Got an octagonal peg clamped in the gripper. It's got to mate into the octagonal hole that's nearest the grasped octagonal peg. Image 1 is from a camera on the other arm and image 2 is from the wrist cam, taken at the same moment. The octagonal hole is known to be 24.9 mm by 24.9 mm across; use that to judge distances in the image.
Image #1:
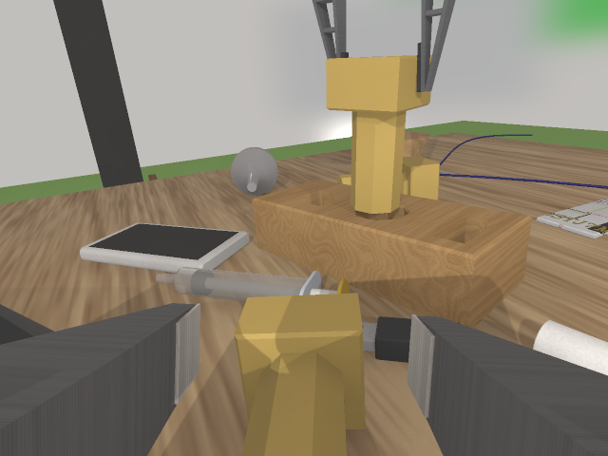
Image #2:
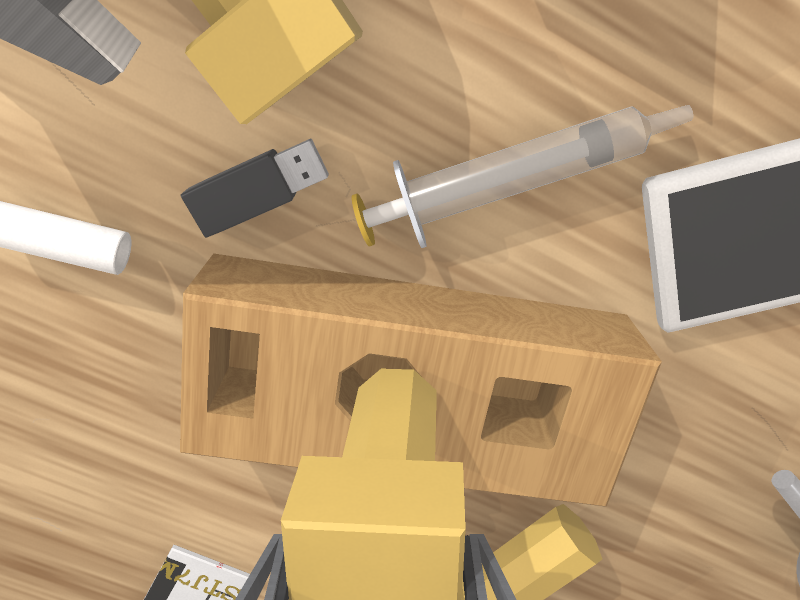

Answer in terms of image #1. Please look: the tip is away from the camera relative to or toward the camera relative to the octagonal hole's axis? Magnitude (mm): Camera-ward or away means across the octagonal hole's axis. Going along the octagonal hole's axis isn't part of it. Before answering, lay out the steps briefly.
Image #1: tip at [374, 205], octagonal hole at [381, 211]
Image #2: tip at [397, 402], octagonal hole at [381, 394]
Let g be the gap along the axis, d the offset away from image #1's camera, and s the offset to the right in image #1
s ≈ -3.5 mm
In image #1 it looks 3.0 mm out along the axis: 0.95 g + 0.32 d = 3.0
In image #2 it looks 2.2 mm out along the axis: 0.54 g + 0.72 d + 0.44 s = 2.2
Solving: g = 1.9 mm, d = 3.8 mm
So: away, 3.8 mm
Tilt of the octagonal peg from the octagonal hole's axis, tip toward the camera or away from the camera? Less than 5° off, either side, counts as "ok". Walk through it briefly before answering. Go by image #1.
If it were straight, the octagonal peg would be seen about 72° from end-on
It's seen about 70° from end-on
Its back end leans 72 - 70 = 2° toward the camera, so its tip points away from the camera
So: ok
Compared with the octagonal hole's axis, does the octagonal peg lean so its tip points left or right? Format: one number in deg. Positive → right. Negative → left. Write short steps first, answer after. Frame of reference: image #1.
Tip at [374, 205]
50 mm back along its center line: [379, 103]
If it were straight, that would be at [373, 103]
The difference has a component of 5.7 px right
At about 2.18 px/mm, that's 5.7 / 2.18 = 2.6 mm
Its back end leans asin(2.6 / 50) = 3° that way, so its tip points left
So: -3
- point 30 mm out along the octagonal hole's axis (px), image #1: [381, 151]
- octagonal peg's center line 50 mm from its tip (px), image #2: [382, 523]
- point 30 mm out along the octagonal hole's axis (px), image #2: [378, 458]
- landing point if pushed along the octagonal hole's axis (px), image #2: [397, 399]
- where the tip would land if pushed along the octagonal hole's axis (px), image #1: [374, 208]
